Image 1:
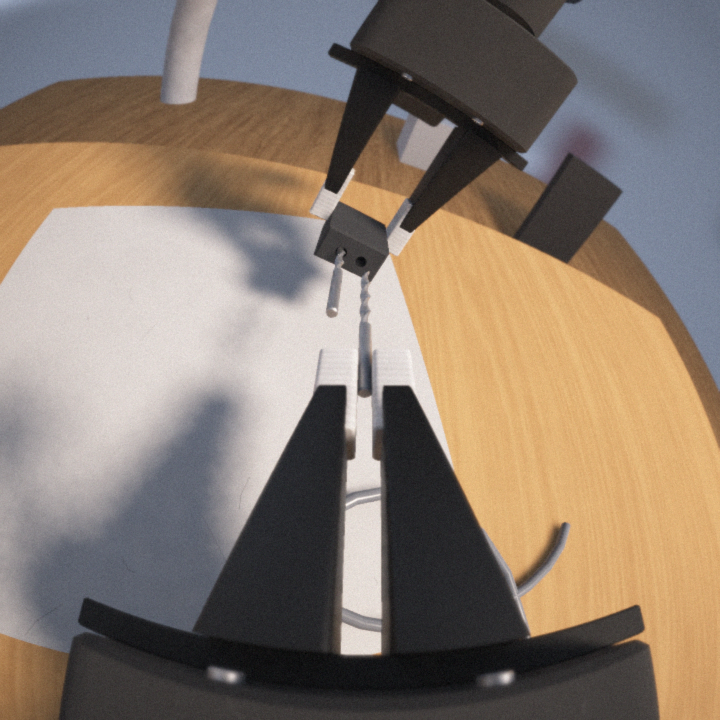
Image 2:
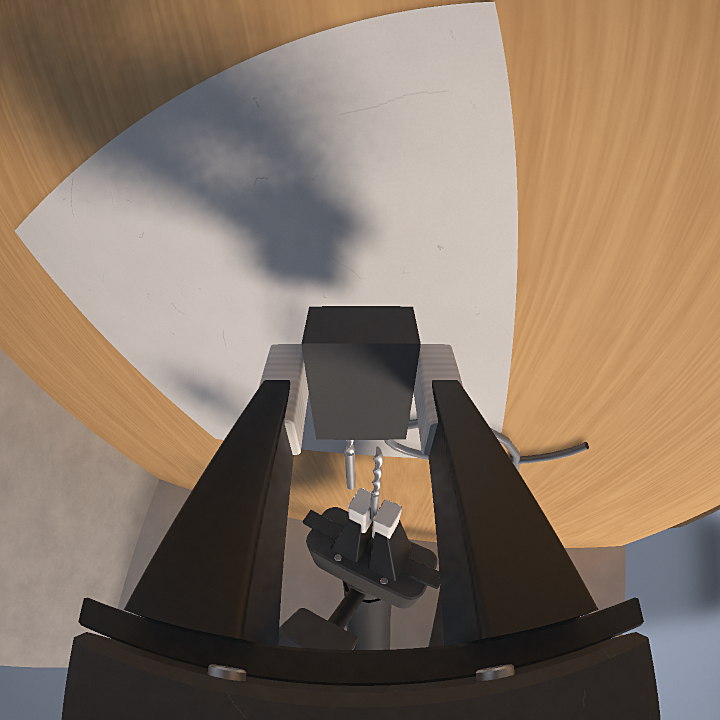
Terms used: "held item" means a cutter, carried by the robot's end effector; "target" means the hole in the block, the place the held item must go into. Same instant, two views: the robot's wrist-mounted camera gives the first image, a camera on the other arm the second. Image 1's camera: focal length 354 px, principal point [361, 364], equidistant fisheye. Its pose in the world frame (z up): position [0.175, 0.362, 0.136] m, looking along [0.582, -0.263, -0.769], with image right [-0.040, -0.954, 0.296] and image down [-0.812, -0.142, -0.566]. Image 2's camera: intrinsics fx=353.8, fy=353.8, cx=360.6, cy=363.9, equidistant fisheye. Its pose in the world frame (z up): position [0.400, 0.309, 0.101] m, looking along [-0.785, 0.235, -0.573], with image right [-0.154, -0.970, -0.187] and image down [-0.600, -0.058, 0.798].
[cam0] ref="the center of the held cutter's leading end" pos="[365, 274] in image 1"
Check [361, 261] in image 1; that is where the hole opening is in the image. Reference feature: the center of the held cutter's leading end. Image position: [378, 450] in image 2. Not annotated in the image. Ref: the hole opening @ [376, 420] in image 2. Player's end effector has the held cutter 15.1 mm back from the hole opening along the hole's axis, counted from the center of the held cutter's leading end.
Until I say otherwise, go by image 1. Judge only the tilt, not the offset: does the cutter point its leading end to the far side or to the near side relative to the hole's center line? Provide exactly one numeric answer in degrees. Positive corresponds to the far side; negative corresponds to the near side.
0
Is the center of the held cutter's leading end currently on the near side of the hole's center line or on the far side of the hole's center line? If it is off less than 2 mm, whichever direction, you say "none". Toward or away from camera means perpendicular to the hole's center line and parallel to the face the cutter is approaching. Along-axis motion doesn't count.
none
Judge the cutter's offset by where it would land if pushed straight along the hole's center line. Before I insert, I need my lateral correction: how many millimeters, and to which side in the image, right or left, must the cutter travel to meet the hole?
2.0 mm, left
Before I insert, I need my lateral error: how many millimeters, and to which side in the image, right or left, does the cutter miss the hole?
2.0 mm, right
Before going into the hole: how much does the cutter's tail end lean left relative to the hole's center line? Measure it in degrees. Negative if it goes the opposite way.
0
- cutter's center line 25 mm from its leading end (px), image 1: [365, 308]
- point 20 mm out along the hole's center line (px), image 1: [360, 283]
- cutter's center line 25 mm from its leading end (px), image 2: [376, 482]
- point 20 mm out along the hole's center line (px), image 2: [374, 452]
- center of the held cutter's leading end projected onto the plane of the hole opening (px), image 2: [380, 425]
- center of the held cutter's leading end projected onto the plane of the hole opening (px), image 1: [365, 258]
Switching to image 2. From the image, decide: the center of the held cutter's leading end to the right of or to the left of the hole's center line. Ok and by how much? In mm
right, 1.3 mm
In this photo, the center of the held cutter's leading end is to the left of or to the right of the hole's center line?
right
